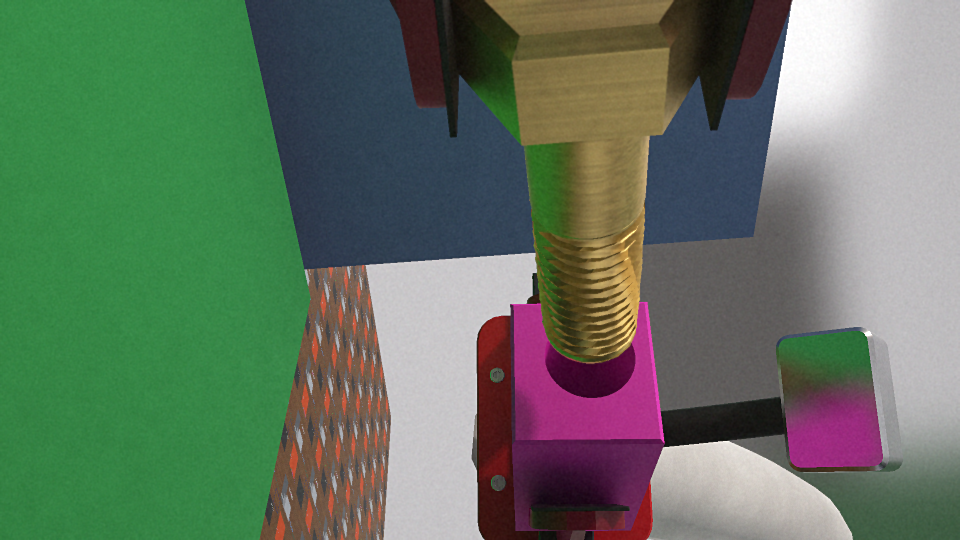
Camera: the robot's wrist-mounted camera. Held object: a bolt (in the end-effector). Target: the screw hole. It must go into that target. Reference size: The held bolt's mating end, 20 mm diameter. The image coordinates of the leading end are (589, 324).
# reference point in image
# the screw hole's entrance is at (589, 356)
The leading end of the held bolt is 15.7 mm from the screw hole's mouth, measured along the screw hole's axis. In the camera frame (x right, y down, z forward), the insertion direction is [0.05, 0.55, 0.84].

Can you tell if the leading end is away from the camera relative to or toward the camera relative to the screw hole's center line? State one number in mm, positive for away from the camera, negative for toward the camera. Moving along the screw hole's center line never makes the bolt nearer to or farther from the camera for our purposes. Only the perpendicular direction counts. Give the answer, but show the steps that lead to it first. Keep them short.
Leading end at (589, 324), screw hole at (589, 356)
Gap along the axis ≈ 15.7 mm
Pushed straight in, it lands at (585, 358)
Its miss has a component of 2.7 px toward the camera
Scale that way ≈ 3.92 px/mm
Offset = 2.7 / 3.92 = 0.7 mm
Answer: -0.7
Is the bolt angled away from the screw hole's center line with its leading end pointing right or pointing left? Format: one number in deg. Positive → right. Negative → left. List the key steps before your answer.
Leading end at (589, 324)
50 mm back along its center line: (586, 161)
If it were straight, that would be at (610, 170)
The difference has a component of 25.5 px left
At about 6.31 px/mm, that's 25.5 / 6.31 = 4.0 mm
Its tail end leans asin(4.0 / 50) = 5° that way, so its leading end points right
Answer: 5
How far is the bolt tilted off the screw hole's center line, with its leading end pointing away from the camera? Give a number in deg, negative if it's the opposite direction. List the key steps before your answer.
If it were straight, the bolt would be seen about 30° from end-on
It's seen about 32° from end-on
Its tail end leans 32 - 30 = 2° away from the camera, so its leading end points toward the camera
Answer: -2
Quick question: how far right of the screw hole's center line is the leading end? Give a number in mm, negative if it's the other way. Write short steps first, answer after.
Leading end at (589, 324), screw hole at (589, 356)
Gap along the axis ≈ 15.7 mm
Pushed straight in, it lands at (585, 358)
Its miss has a component of 4.1 px left
Scale that way ≈ 4.45 px/mm
Offset = 4.1 / 4.45 = 0.9 mm
Answer: -0.9
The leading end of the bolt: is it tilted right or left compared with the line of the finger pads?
Right
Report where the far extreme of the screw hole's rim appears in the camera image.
(595, 317)
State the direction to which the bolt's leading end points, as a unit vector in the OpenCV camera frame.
[0.12, 0.58, 0.81]
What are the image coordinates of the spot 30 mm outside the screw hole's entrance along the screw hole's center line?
(599, 286)
